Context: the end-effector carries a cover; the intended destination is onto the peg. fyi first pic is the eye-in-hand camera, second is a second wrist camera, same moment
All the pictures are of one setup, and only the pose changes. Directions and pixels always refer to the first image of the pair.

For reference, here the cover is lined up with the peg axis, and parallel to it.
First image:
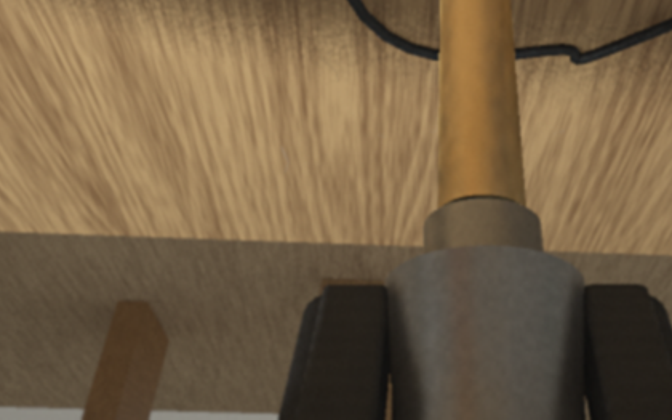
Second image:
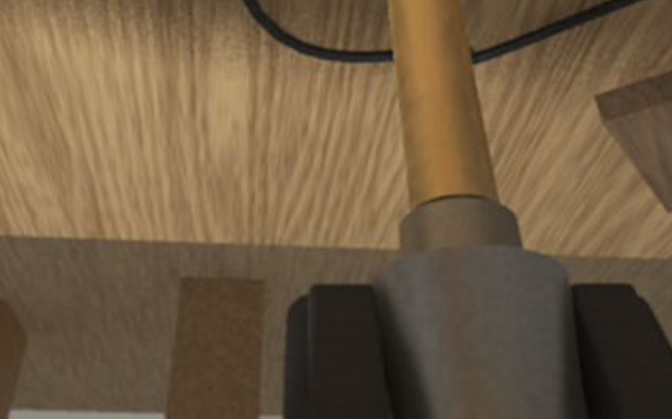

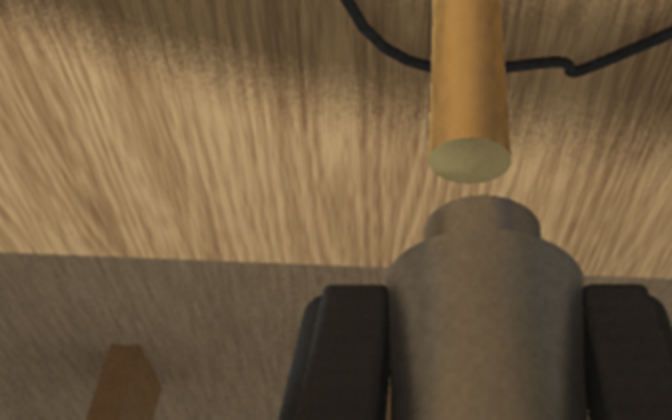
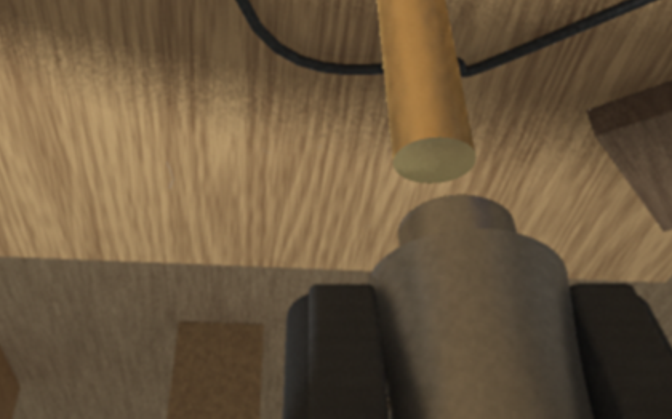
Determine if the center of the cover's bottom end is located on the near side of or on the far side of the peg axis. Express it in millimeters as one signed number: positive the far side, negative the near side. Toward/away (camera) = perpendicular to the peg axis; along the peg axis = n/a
0

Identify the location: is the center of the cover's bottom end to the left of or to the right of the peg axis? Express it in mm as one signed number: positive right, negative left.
2
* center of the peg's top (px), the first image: x=470, y=161

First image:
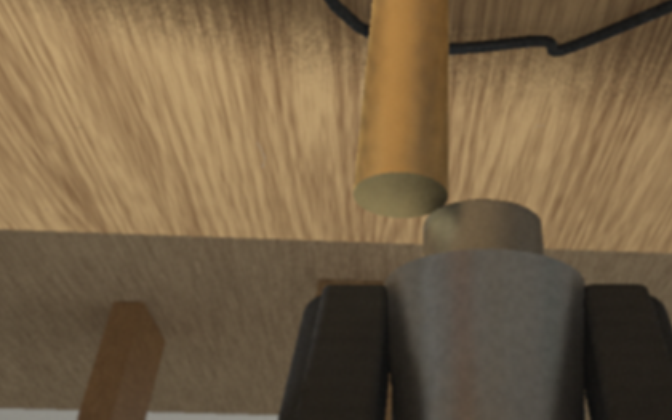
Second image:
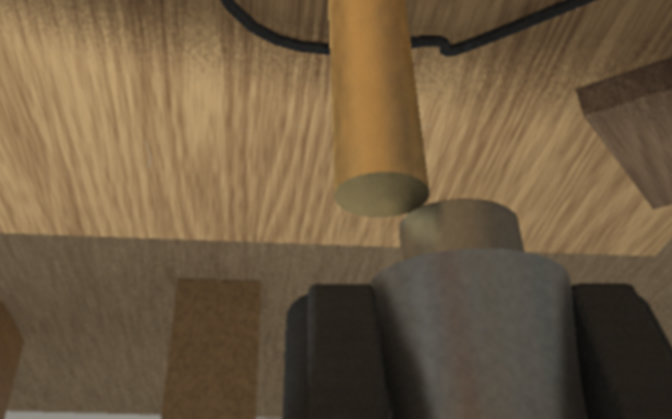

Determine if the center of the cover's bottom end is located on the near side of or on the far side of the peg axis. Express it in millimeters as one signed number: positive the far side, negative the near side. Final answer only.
8

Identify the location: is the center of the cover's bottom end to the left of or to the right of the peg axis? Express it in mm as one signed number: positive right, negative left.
12
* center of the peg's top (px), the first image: x=400, y=196

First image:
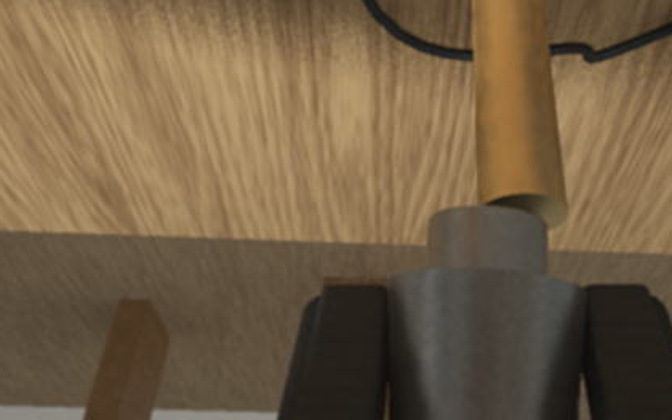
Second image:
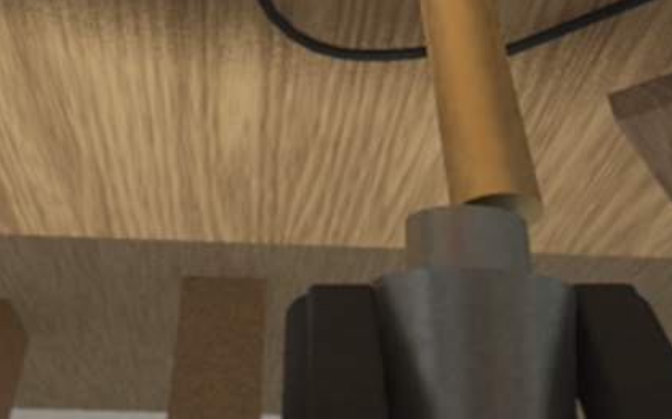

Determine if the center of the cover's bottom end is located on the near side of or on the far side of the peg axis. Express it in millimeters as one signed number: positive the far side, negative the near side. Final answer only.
-2

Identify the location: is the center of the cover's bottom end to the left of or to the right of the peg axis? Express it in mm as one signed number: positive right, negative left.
-5
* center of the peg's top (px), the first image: x=522, y=215

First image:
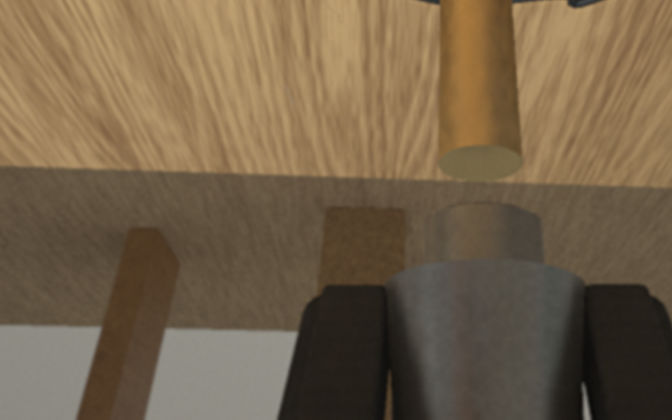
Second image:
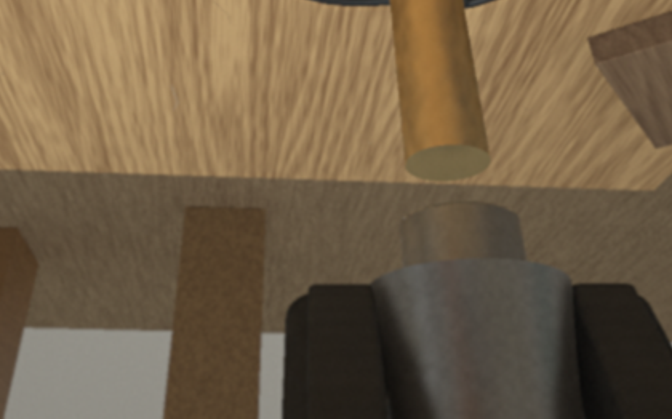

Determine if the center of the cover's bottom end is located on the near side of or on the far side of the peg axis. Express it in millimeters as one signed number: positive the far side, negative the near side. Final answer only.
-3

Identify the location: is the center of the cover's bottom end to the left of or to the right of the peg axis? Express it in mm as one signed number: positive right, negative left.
0
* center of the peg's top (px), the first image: x=480, y=164

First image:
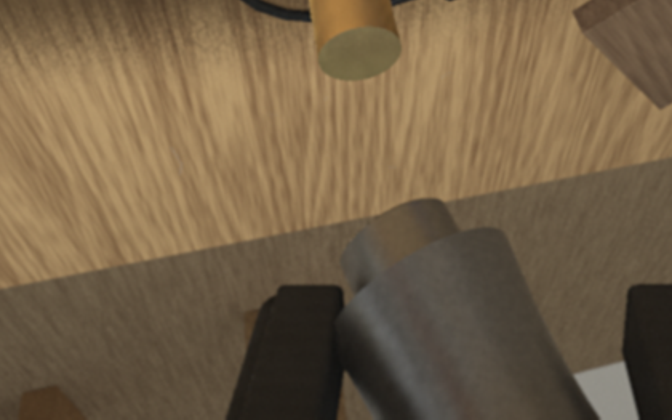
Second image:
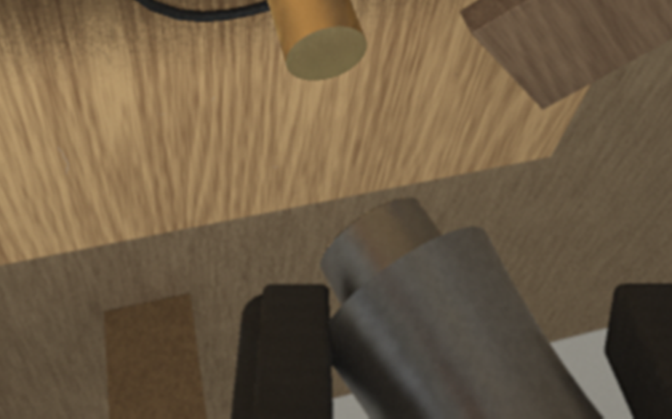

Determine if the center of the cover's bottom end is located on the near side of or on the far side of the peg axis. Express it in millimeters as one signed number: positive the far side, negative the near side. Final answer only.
12
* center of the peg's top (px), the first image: x=360, y=54
